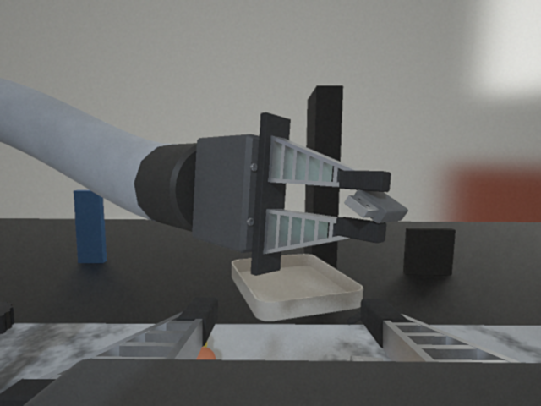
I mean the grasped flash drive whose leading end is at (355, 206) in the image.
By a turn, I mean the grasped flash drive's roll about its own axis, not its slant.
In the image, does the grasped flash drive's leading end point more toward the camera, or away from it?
toward
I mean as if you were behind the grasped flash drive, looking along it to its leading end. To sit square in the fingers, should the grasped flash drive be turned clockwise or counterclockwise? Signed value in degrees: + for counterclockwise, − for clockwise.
-30
